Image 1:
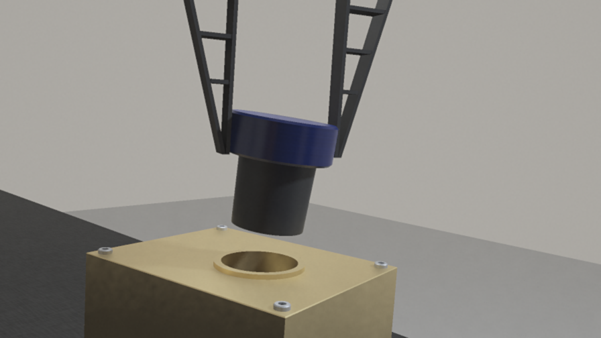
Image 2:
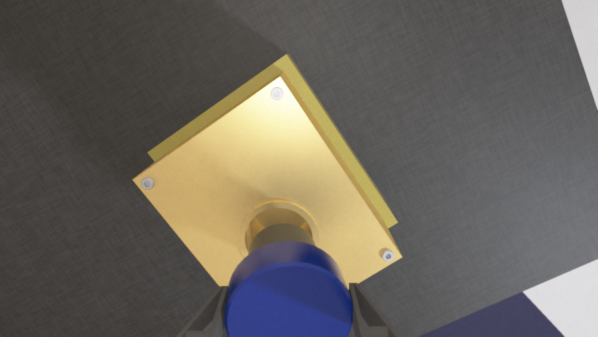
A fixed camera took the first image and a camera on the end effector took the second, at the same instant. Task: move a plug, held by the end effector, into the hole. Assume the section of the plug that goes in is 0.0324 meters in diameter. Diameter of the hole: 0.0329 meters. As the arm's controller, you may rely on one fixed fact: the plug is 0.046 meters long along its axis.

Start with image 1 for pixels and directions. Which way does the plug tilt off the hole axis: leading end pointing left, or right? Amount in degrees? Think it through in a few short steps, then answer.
Leading end at (267, 225)
30 mm back along its center line: (278, 156)
If it were straight, that would be at (271, 155)
The difference has a component of 7.0 px right
At about 2.4 px/mm, that's 7.0 / 2.4 = 2.9 mm
Its back end leans asin(2.9 / 30) = 6° that way, so its leading end points left
Final answer: 6 degrees left
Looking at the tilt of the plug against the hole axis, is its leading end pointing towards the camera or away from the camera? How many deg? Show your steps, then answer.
If it were straight, the plug would be seen about 78° from end-on
It's seen about 77° from end-on
Its back end leans 78 - 77 = 1° towards the camera, so its leading end points away from the camera
Final answer: 1 degree away
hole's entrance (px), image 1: (259, 261)
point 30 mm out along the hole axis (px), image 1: (263, 191)
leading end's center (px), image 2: (282, 254)
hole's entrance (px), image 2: (278, 239)
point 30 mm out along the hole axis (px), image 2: (276, 270)
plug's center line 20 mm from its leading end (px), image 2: (285, 279)
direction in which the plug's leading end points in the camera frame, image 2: [-0.09, -0.31, 0.95]
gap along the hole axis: 15.3 mm
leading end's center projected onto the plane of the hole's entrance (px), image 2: (283, 239)
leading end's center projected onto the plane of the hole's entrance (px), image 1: (265, 260)
